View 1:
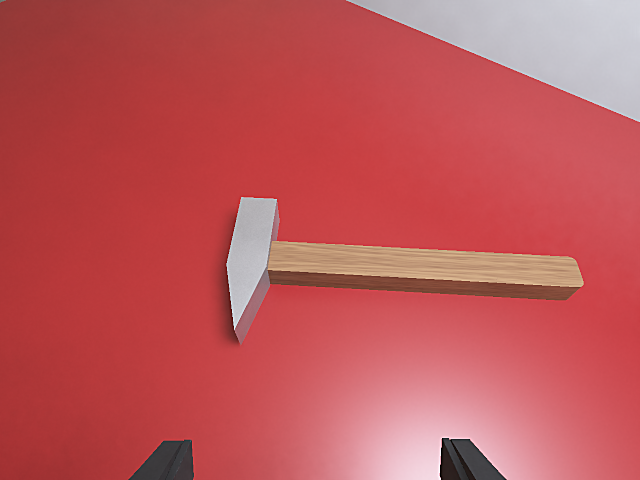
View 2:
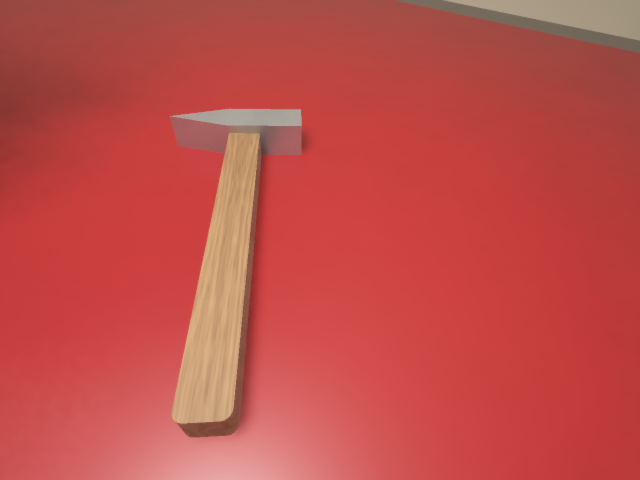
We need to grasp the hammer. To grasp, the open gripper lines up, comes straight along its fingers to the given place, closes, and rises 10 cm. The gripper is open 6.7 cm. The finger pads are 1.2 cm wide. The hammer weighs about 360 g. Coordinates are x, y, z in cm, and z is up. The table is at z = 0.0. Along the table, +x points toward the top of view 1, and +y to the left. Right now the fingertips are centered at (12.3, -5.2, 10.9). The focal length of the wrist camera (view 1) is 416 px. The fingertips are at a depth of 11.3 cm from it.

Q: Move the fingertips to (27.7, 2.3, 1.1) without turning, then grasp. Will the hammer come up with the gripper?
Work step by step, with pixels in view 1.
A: Open fingertips: (157, 220) and (256, 220)
Their height above the table: 1.1 cm
Way in: a finger hits the hammer at (252, 233).
Answer: No.
